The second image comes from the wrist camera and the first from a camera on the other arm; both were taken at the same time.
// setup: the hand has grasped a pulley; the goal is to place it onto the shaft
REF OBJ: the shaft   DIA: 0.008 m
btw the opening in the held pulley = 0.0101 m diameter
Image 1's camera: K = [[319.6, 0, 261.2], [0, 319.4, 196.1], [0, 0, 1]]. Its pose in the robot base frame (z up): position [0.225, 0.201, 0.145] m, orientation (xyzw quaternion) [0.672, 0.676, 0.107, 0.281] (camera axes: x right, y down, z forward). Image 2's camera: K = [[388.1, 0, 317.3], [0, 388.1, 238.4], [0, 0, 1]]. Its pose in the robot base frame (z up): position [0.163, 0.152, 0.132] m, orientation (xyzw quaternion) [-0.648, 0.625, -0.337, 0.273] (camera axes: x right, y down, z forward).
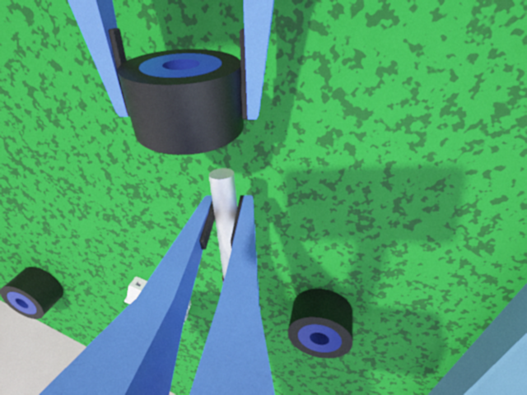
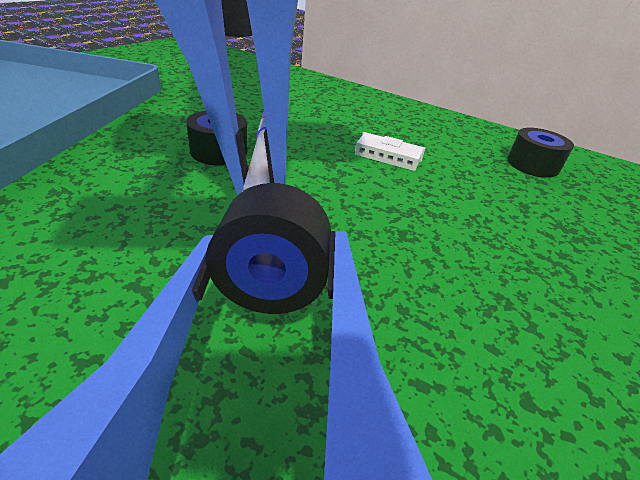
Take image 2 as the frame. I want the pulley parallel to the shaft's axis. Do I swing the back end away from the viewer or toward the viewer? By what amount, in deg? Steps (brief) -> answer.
If it were straight, the pulley would be seen about 39° from end-on
It's seen about 33° from end-on
Its back end leans 39 - 33 = 6° toward the viewer, so its leading end points away from the viewer
=> Away, 6°

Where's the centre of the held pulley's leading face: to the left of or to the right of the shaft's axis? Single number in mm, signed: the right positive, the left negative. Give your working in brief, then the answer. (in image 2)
Leading end at (277, 230), shaft at (253, 197)
Gap along the axis ≈ 13.5 mm
Pushed straight on, it lands at (281, 205)
Its miss has a component of 29.0 px to the right
Scale that way ≈ 3.06 px/mm
Offset = 29.0 / 3.06 = 9.5 mm
=> 9.5

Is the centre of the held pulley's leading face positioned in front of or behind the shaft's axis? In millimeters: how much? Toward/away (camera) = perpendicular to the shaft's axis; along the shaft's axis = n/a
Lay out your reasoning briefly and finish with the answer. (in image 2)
Image 2: leading end at (277, 230), shaft at (253, 197)
Image 1: leading end at (191, 129), shaft at (221, 173)
Let g be the gap along the axis, d the offset away from image 2's camera, and s the offset to the right in image 2
s ≈ 9.5 mm
In image 2 it looks 8.1 mm out along the axis: 0.57 g + 0.82 d - 0.05 s = 8.1
In image 1 it looks 14.6 mm out along the axis: 0.9 g + 0.38 d + 0.23 s = 14.6
Solving: g = 13.3 mm, d = 1.2 mm
=> Behind, 1.2 mm

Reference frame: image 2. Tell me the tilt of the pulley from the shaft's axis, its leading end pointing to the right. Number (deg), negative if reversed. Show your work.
Leading end at (277, 230)
10 mm back along its center line: (272, 249)
If it were straight, that would be at (275, 252)
The difference has a component of 3.0 px to the left
At about 3.52 px/mm, that's 3.0 / 3.52 = 0.9 mm
Its back end leans asin(0.9 / 10) = 5° that way, so its leading end points to the right
=> 5
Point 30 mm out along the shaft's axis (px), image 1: (209, 74)
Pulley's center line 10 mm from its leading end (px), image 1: (186, 97)
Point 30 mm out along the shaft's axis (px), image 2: (238, 259)
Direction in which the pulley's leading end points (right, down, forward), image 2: [0.07, -0.54, 0.84]
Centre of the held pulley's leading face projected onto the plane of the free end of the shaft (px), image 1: (197, 168)
